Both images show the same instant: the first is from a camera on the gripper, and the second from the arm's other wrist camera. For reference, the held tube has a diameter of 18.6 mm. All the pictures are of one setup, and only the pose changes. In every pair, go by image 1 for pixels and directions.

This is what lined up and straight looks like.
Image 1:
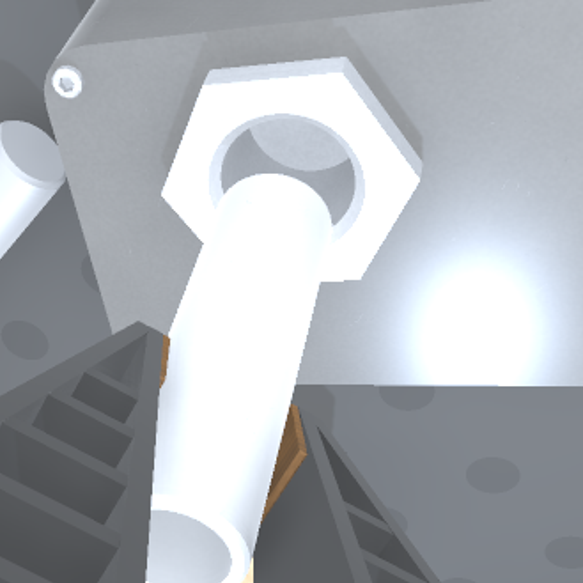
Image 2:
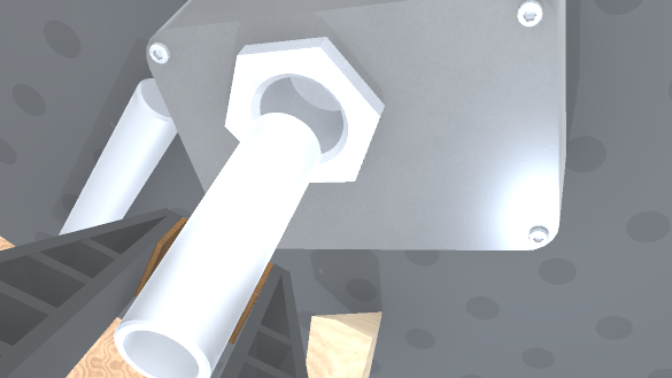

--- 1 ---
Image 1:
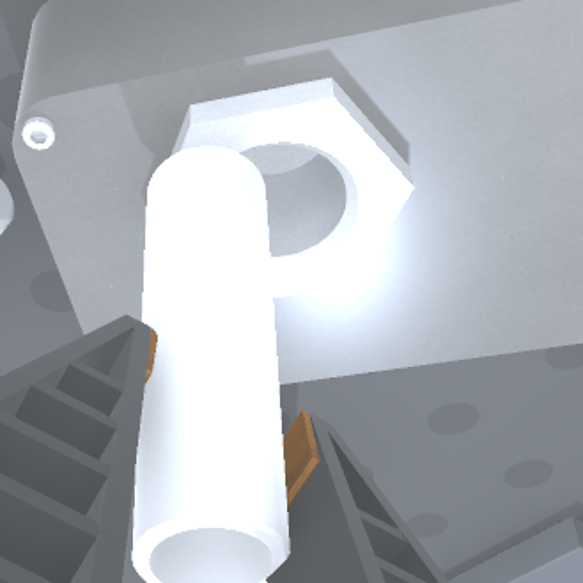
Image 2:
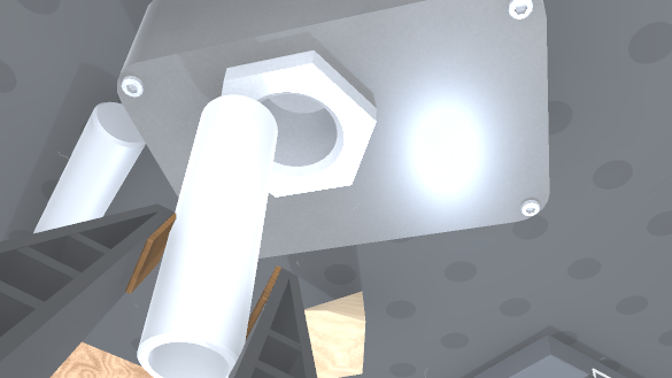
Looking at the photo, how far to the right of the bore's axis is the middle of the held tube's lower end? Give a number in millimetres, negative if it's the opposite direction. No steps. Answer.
-11.2
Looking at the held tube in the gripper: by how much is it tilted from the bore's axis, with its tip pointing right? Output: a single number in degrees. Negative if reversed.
0
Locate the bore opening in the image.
(277, 211)
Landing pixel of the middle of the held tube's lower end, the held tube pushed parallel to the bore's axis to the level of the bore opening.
(205, 180)
